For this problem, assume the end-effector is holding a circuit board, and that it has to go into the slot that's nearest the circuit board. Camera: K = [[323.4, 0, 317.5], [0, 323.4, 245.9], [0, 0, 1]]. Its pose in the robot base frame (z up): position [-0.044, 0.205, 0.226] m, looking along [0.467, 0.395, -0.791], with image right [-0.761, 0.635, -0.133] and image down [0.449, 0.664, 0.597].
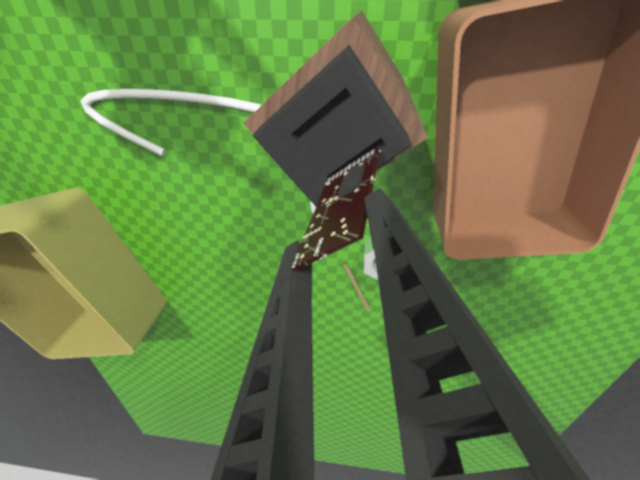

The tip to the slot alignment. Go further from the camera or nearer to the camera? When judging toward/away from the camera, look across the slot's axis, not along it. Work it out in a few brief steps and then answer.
Tip at (352,165), slot at (354,161)
Gap along the axis ≈ 2.5 mm
Pushed straight in, it lands at (352,162)
Its miss has a component of 1.6 px further from the camera
Scale that way ≈ 2.55 px/mm
Offset = 1.6 / 2.55 = 0.6 mm
So: nearer
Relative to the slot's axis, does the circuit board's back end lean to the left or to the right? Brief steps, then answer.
Tip at (352,165)
30 mm back along its center line: (338,211)
If it were straight, that would be at (347,205)
The difference has a component of 9.0 px to the left
At about 3.34 px/mm, that's 9.0 / 3.34 = 2.7 mm
Its back end leans asin(2.7 / 30) = 5° that way, so its tip points to the right
So: left
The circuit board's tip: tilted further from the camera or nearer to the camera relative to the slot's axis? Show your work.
If it were straight, the circuit board would be seen about 23° from end-on
It's seen about 28° from end-on
Its back end leans 28 - 23 = 5° further from the camera, so its tip points nearer to the camera
So: nearer
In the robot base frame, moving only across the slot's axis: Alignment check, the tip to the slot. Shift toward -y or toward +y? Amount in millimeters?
0.0 mm
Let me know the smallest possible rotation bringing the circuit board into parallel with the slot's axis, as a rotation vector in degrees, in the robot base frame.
[0, -7, 0]
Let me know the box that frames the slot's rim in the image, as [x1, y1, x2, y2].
[325, 137, 386, 183]
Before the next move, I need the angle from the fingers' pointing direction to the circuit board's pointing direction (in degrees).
14 deg
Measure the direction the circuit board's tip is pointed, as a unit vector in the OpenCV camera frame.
[0.22, -0.64, 0.73]
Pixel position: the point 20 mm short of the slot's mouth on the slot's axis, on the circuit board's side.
(352,185)
